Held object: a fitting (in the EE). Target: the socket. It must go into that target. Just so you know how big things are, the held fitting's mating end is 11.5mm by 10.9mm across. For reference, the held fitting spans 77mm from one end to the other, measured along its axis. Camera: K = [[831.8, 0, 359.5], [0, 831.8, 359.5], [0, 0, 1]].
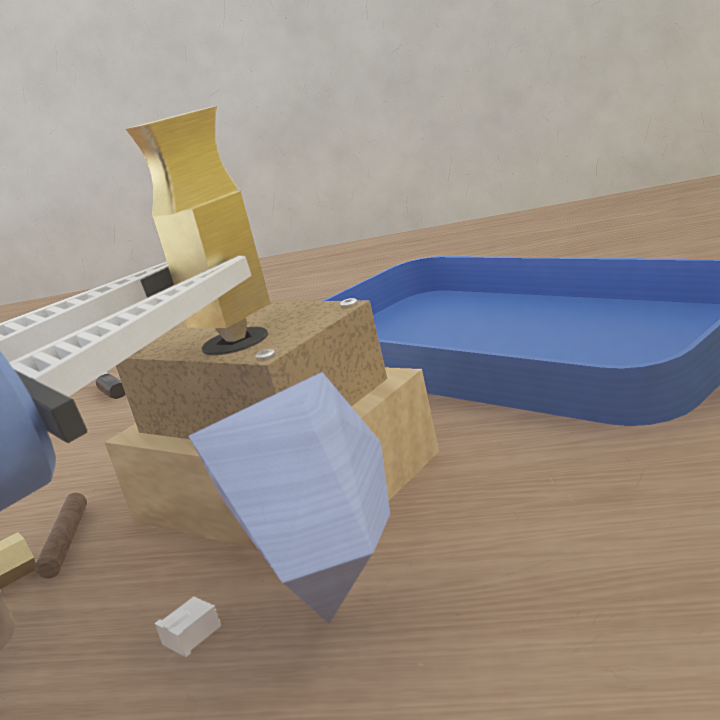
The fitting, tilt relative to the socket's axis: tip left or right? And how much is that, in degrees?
0 degrees
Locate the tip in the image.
[235, 338]
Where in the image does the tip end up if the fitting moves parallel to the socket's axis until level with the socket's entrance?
[236, 338]
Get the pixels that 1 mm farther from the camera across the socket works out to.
0.8
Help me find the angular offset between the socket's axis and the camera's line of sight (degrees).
74 degrees
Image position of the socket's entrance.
[234, 338]
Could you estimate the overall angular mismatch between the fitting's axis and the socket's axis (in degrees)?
0 degrees
